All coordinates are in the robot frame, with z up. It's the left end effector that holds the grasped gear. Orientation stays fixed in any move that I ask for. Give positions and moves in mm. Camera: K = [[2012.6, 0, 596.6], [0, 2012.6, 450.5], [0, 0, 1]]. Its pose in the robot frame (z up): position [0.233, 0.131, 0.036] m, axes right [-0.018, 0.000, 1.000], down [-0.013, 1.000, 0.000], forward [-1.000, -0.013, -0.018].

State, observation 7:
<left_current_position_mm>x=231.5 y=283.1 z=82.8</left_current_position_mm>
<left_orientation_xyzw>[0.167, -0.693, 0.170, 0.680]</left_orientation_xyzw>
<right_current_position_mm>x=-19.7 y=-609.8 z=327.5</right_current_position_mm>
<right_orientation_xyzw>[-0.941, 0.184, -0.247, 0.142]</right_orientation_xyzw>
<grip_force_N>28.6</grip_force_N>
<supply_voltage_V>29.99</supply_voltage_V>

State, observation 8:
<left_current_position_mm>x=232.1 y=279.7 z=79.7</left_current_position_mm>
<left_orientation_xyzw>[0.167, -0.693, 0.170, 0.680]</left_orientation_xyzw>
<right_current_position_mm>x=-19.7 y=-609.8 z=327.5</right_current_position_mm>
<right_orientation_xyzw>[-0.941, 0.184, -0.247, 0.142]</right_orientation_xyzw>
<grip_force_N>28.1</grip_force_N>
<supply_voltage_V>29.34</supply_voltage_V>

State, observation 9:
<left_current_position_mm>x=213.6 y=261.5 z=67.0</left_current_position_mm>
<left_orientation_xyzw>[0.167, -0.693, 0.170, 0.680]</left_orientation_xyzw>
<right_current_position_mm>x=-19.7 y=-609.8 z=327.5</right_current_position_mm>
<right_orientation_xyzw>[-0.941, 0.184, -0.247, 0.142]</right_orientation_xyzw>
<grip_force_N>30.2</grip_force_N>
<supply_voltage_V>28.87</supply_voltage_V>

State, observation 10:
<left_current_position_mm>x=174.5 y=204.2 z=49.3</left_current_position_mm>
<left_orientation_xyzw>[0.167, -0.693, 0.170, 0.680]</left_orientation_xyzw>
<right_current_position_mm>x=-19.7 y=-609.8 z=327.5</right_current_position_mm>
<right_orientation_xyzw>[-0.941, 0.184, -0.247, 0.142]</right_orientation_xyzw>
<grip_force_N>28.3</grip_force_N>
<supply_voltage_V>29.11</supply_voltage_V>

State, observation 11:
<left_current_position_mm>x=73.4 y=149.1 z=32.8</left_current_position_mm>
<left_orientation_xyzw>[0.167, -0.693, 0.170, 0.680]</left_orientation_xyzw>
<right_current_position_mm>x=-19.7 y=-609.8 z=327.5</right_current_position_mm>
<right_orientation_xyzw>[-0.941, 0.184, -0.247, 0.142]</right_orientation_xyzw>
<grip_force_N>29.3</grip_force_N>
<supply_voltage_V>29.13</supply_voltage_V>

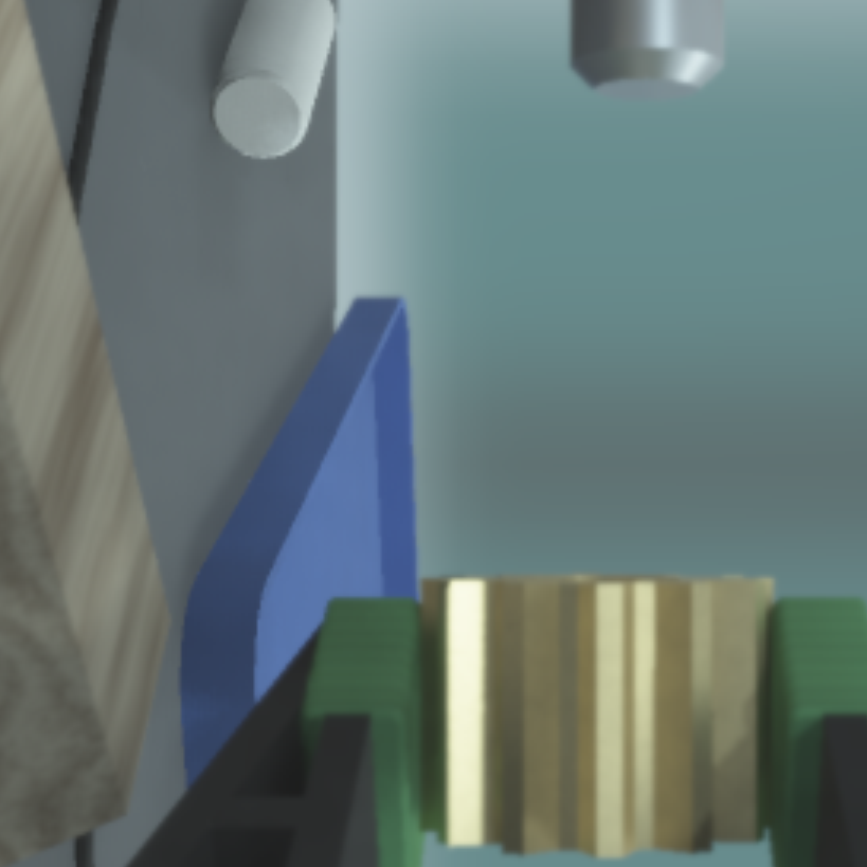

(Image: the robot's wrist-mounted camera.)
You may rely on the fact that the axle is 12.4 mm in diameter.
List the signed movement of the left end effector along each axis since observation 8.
x=-158.7 y=-130.6 z=-46.9
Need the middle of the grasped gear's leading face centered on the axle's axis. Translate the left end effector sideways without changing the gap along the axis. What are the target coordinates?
x=67.5 y=149.2 z=36.6
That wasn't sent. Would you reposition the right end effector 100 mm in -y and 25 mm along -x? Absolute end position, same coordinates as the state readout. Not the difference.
x=-44.7 y=-709.8 z=327.5
